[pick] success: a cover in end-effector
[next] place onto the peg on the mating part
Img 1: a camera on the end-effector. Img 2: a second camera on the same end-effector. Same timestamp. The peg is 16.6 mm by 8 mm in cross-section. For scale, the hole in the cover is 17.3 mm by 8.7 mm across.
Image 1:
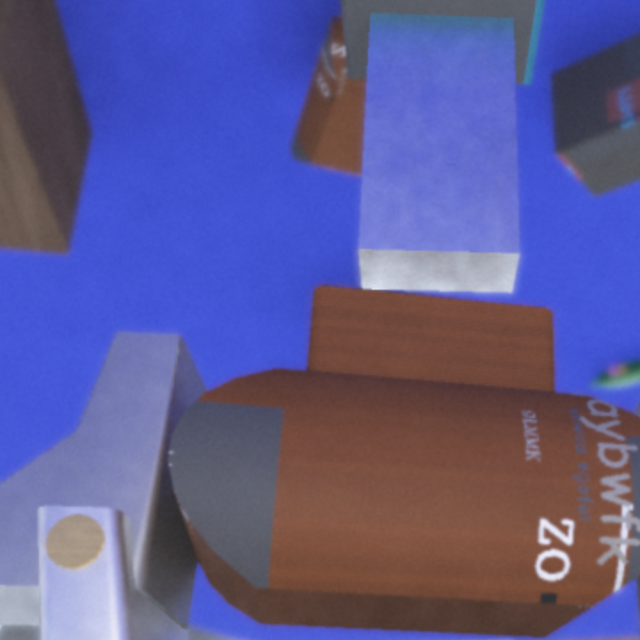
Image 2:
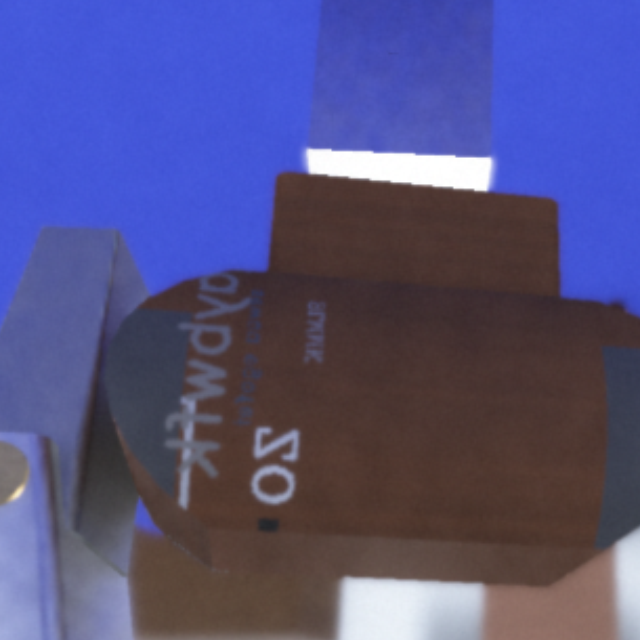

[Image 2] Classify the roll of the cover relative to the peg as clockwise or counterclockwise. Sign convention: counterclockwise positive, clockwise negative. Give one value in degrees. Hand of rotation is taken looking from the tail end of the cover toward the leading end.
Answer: -7.1

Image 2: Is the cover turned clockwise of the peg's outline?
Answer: Yes.

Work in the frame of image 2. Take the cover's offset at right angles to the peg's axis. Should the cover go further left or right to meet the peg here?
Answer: left

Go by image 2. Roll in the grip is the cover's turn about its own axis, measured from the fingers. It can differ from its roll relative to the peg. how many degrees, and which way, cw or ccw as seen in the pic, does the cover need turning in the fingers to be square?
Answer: 7.1° ccw

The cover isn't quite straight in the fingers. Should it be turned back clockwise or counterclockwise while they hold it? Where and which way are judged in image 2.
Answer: It should be turned back counterclockwise, 7.1 degrees.

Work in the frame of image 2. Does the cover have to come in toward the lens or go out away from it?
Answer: out

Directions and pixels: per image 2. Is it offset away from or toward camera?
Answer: Toward
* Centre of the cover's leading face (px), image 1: (426,330)
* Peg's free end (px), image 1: (438,271)
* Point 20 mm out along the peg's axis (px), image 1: (436,447)
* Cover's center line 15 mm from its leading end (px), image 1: (421,464)
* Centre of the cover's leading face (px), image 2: (408,225)
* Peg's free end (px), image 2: (399,176)
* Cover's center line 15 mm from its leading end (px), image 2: (403,383)
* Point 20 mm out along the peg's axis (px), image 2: (387,378)
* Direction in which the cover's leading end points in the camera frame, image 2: [0.02, -0.92, 0.40]
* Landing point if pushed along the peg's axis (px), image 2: (411,166)
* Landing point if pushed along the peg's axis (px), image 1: (427,281)
